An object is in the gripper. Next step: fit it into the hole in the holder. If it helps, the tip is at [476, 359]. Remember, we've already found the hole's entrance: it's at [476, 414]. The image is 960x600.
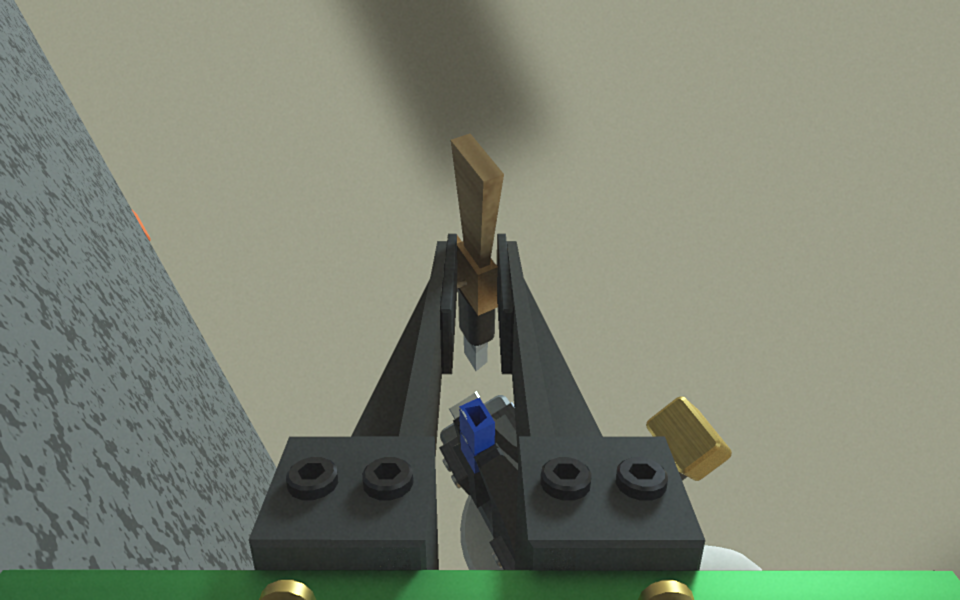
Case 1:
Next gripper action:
It's lined up and straight, so slide it straight in.
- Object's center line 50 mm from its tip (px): [476, 224]
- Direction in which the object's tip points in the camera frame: [0.00, 0.63, 0.78]
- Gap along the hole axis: 0.0291 m
